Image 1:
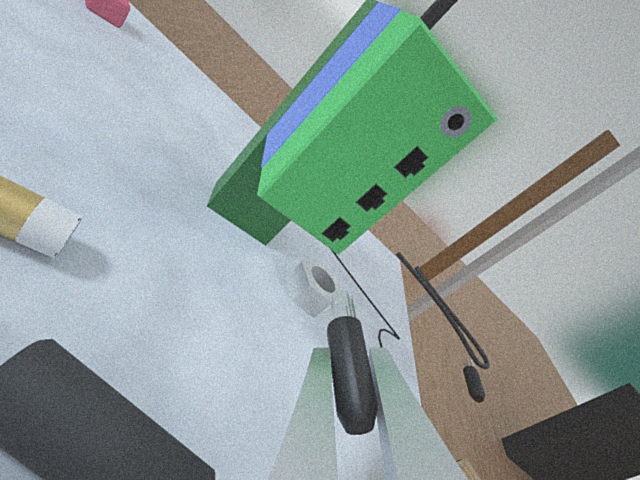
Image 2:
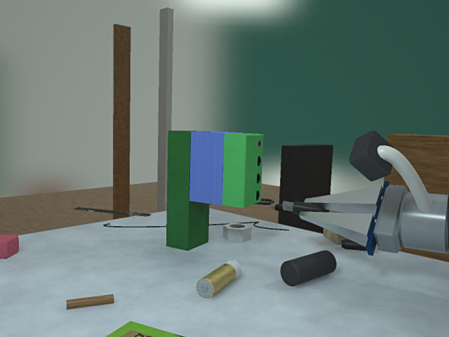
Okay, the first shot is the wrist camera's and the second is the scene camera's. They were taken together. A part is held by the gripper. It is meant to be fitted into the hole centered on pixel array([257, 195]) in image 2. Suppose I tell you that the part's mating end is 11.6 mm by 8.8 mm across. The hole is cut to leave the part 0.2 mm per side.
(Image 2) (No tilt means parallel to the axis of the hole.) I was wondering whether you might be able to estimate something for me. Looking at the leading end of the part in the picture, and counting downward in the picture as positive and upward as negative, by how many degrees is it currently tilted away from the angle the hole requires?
-2°

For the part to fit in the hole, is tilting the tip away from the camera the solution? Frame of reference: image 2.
Yes

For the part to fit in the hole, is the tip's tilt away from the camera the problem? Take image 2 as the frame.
No

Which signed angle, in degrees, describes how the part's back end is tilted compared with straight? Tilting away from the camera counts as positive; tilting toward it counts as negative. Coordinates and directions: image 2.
+6°

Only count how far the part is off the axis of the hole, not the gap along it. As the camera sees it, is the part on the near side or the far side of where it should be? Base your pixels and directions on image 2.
the far side

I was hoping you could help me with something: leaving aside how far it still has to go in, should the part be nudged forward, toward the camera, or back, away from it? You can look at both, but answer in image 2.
forward

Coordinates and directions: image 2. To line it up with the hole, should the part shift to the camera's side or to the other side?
the camera's side

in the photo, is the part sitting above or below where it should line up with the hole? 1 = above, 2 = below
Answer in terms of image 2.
2

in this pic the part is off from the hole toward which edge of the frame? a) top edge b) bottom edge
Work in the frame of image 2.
b
